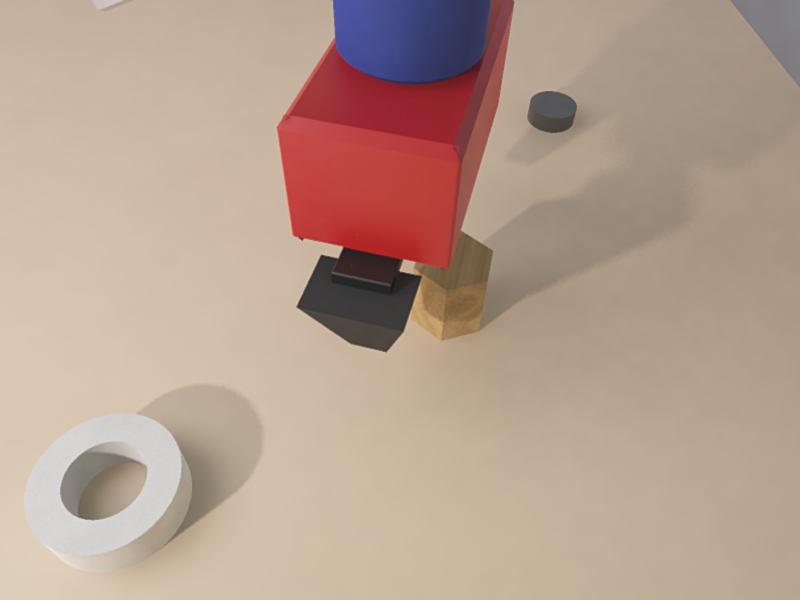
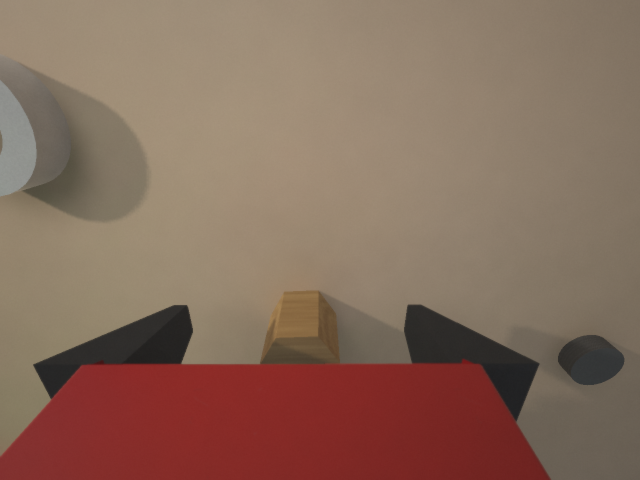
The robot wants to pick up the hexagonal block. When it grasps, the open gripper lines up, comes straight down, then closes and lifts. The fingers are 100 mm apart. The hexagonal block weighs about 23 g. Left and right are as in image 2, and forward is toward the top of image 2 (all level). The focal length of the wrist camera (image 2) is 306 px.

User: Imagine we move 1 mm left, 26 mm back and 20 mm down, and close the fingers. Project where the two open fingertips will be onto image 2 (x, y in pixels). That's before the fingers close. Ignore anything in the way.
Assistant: [210, 332] and [388, 331]

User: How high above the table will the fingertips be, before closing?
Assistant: 13 mm

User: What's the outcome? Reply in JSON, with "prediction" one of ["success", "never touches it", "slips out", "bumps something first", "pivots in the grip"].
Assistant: {"prediction": "success"}

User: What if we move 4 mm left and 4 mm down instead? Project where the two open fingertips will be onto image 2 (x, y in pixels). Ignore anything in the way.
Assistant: [186, 312] and [395, 311]

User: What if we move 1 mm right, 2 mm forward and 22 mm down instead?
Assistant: [207, 287] and [397, 287]
